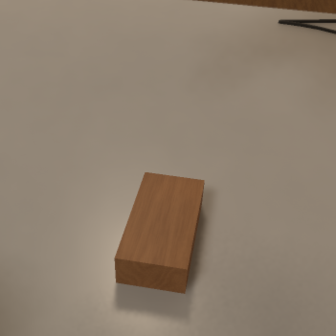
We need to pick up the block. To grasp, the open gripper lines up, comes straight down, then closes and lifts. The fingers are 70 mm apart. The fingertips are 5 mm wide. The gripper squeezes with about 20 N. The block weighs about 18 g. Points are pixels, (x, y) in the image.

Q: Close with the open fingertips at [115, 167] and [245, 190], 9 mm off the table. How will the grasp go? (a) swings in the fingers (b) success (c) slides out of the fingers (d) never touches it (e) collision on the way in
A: d
